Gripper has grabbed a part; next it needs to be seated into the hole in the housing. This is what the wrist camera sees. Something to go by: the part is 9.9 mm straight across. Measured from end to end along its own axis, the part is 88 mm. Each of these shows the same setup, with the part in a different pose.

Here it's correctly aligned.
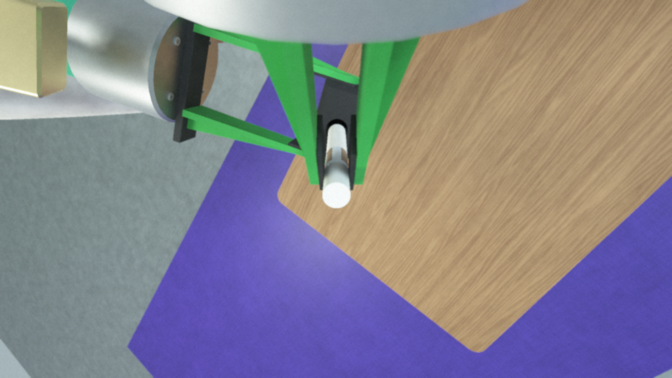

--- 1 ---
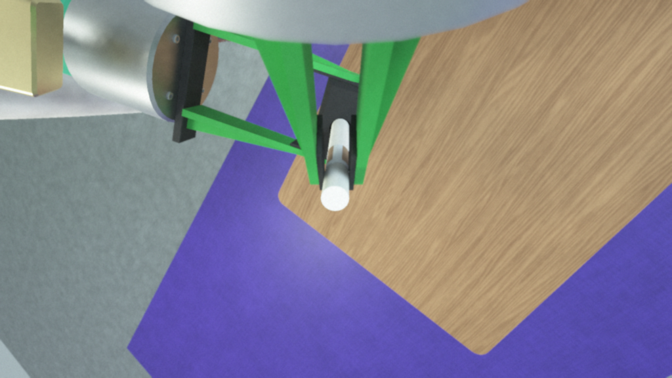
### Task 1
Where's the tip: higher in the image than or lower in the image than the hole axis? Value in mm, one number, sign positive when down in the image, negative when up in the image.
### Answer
-1.9

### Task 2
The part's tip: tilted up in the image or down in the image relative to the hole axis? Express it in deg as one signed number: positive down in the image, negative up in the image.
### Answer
-3

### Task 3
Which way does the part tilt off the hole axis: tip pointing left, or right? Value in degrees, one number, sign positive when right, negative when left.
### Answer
2

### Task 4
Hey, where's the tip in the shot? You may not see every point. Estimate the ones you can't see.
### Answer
(340, 126)

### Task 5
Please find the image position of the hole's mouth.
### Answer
(340, 129)

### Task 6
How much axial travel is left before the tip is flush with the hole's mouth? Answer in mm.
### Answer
Unclear from nearly end-on: probably 0 to 12 mm. A side view would help.
